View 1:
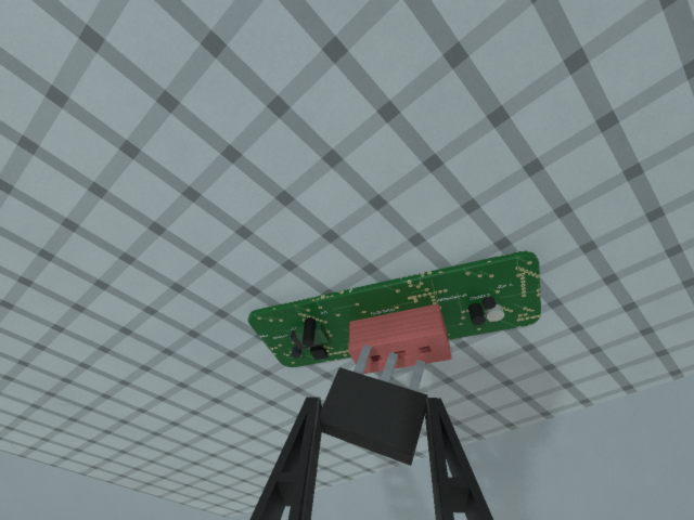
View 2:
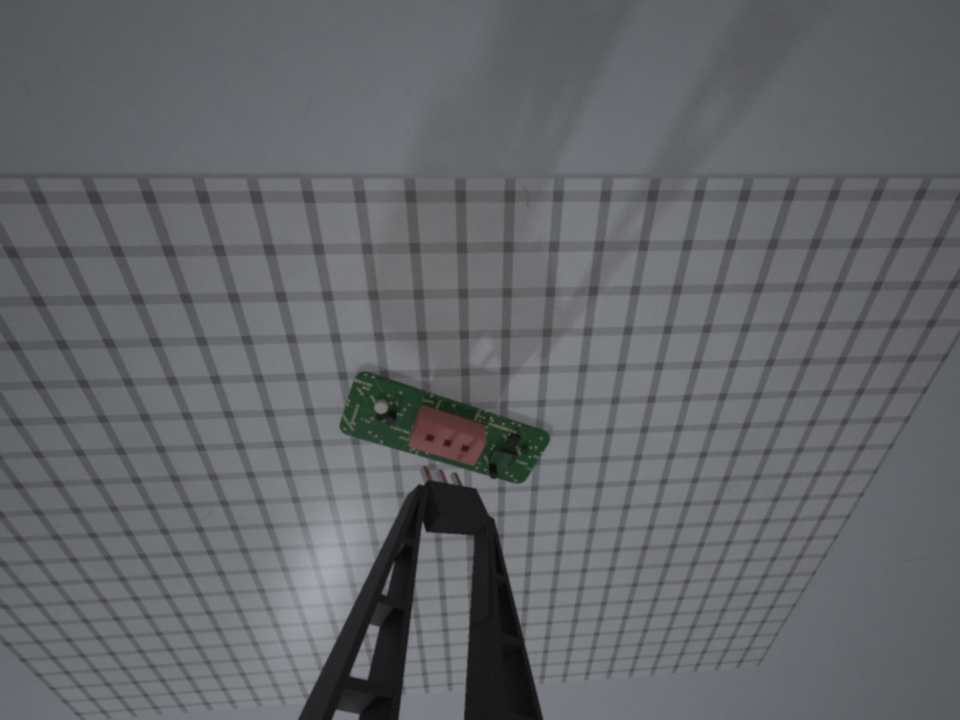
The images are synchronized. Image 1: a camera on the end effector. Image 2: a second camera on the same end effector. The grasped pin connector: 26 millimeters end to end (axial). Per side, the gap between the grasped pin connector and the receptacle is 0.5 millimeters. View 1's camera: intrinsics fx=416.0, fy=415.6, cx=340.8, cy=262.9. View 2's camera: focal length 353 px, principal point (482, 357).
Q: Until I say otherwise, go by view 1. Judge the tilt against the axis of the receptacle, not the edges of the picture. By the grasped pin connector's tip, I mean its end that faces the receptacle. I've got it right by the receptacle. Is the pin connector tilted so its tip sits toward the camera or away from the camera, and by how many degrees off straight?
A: Tip toward the camera, 4°
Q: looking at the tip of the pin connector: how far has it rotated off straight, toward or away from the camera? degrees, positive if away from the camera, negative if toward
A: -4°
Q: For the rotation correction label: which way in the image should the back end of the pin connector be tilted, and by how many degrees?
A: Right, 21°
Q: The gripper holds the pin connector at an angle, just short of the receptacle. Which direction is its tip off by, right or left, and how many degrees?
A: Right, 21 degrees
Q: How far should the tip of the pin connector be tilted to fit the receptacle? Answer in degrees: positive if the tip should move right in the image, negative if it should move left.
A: -21°
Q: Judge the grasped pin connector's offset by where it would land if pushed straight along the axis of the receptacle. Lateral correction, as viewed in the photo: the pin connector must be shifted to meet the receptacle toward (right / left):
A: Right
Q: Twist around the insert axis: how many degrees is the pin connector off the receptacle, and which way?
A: 14°, clockwise
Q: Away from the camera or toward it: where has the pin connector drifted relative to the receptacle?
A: Toward it
